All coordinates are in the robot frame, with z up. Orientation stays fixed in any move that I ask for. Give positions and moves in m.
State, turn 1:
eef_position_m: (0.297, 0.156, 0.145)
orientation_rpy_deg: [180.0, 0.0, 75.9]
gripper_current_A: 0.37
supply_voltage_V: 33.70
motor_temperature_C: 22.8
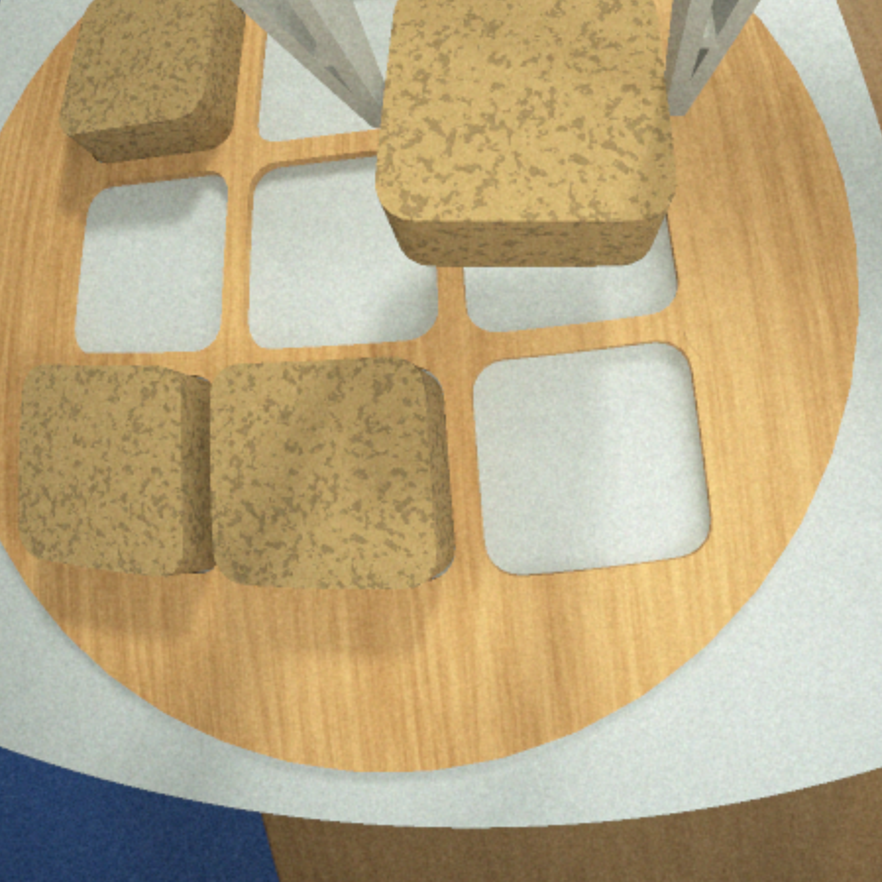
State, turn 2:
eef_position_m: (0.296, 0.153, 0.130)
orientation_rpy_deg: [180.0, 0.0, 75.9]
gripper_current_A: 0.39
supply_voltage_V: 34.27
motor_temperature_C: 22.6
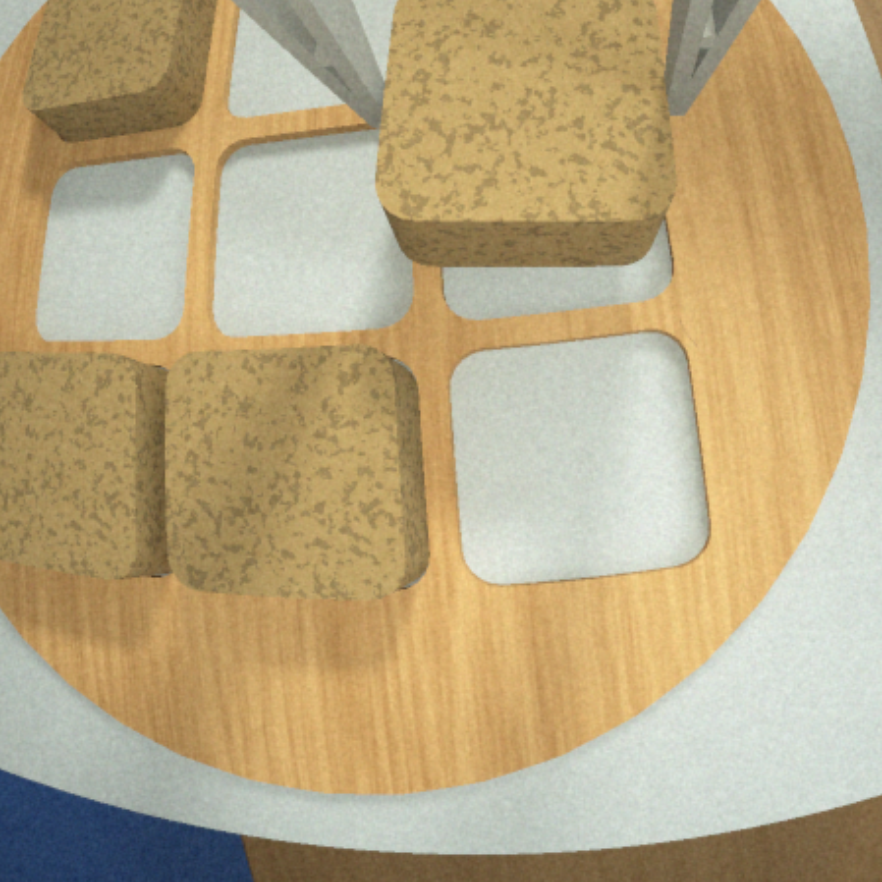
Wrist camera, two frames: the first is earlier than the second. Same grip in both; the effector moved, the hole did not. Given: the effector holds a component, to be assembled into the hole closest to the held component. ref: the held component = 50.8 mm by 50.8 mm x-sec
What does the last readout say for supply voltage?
34.27 V
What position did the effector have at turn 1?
(0.297, 0.156, 0.145)
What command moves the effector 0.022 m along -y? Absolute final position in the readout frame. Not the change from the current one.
(0.296, 0.131, 0.130)
